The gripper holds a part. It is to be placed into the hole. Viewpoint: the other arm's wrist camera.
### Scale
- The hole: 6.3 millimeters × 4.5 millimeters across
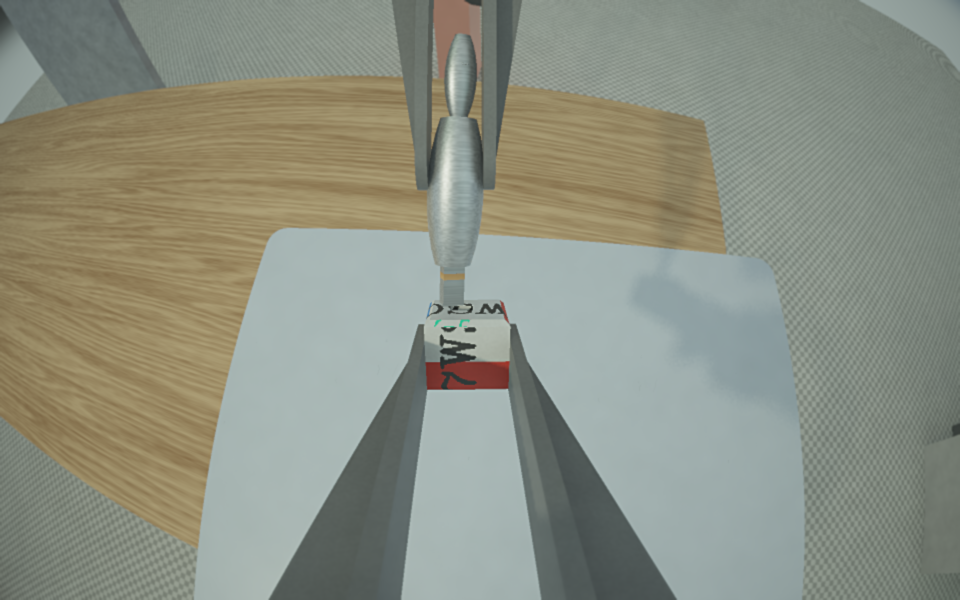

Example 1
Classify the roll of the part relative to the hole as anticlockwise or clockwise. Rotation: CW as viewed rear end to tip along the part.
anticlockwise
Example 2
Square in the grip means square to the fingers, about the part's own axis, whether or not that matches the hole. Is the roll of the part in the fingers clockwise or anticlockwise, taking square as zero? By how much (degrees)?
19 degrees anticlockwise
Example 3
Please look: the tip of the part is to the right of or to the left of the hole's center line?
left
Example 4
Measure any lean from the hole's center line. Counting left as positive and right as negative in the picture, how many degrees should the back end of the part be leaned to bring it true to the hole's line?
3°
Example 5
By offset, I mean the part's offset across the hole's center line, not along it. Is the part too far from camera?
No
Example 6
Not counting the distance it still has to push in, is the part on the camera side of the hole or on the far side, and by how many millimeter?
On the camera side, 8.1 mm.
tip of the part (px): (451, 304)
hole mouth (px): (461, 307)
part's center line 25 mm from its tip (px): (454, 207)
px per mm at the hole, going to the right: 3.6
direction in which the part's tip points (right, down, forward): [-0.05, 0.96, 0.26]
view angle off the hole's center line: 72 degrees
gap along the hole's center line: 3.6 mm
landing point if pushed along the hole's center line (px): (451, 317)
